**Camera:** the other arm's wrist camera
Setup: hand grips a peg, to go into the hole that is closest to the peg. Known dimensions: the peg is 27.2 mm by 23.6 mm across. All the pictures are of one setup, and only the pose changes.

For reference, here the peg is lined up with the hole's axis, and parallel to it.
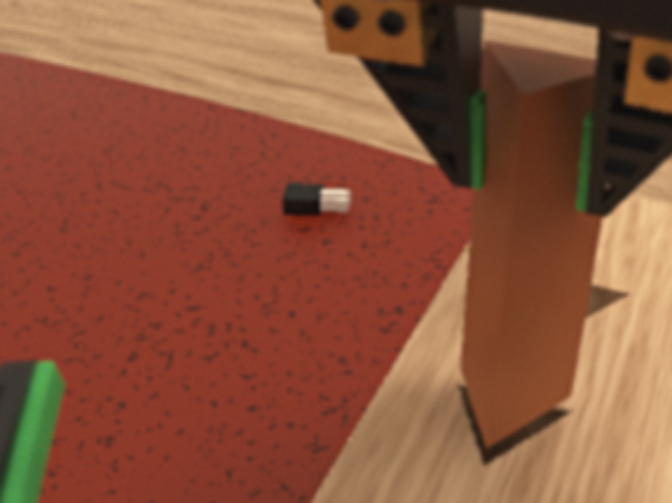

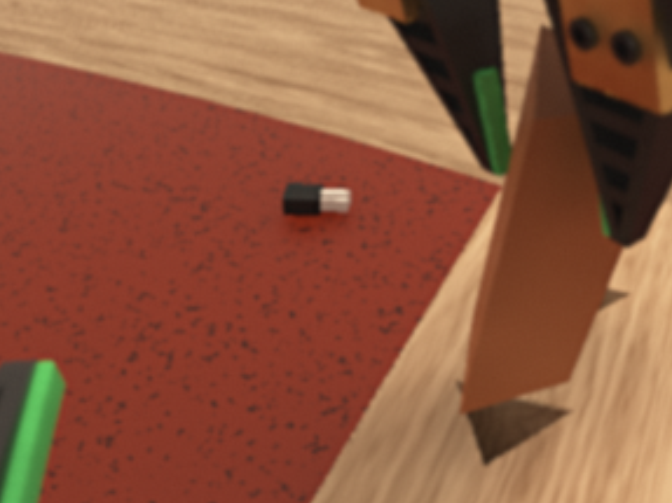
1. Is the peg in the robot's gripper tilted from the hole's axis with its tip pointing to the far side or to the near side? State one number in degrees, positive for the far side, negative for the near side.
14
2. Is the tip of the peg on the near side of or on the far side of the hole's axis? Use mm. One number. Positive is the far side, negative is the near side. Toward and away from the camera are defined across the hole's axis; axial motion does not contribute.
1.4
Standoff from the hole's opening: 12.9 mm

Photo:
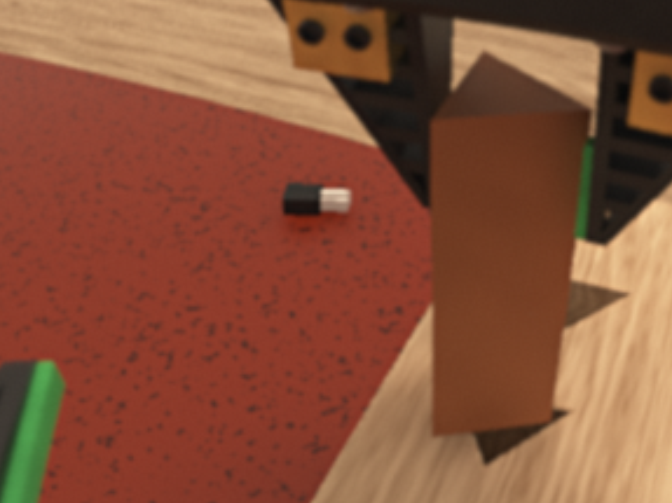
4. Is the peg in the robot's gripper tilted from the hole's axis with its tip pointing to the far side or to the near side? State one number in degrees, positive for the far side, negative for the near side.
7
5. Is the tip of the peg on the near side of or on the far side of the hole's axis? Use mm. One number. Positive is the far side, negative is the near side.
0.5
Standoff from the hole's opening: 3.2 mm

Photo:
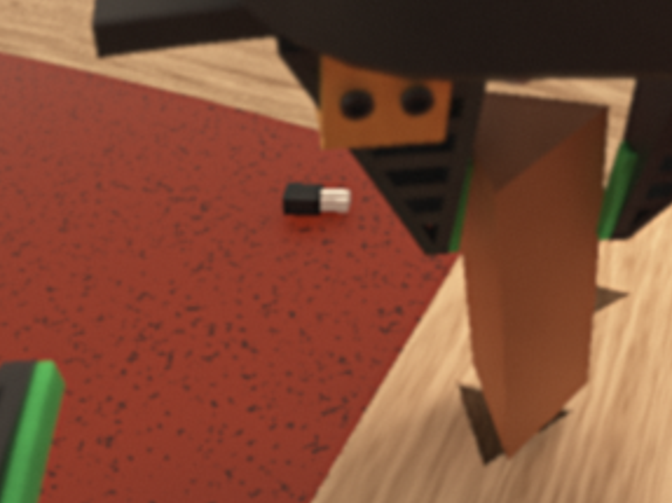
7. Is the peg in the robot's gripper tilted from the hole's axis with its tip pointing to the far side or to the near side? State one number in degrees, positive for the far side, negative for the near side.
17
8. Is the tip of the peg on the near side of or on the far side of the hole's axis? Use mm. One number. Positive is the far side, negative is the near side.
-0.6
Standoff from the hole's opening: 6.3 mm

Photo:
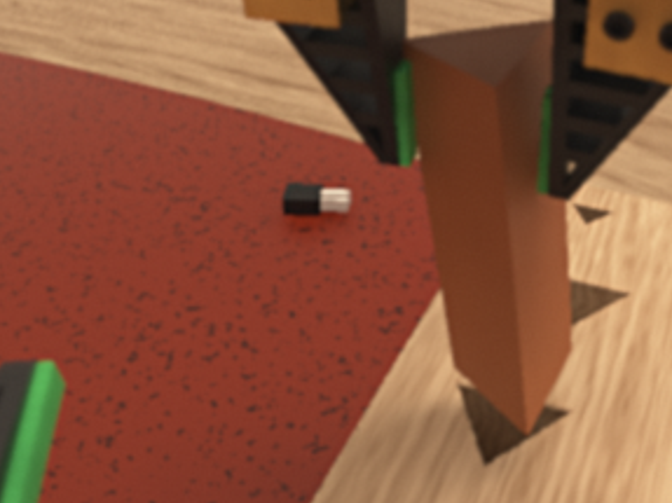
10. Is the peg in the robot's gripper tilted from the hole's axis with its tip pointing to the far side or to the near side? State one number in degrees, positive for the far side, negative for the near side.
7
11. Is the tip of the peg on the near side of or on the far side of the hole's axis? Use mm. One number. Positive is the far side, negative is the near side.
-1.6
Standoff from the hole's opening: 12.1 mm

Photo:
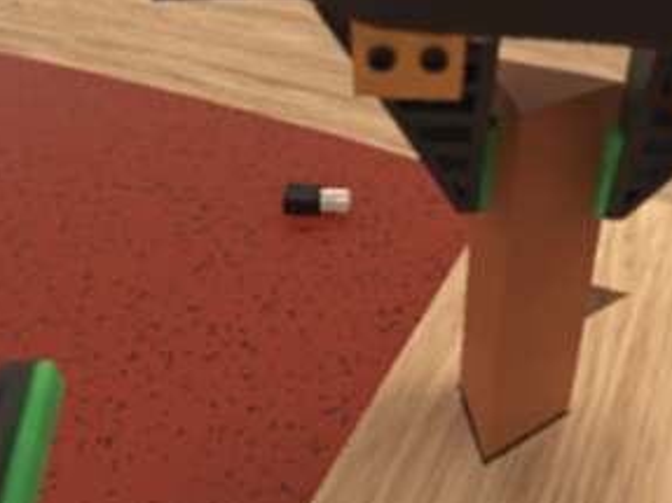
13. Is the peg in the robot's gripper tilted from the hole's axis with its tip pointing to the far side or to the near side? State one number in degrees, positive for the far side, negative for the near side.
0
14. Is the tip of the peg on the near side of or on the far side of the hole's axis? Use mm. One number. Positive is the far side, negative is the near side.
-0.1
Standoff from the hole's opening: 1.4 mm
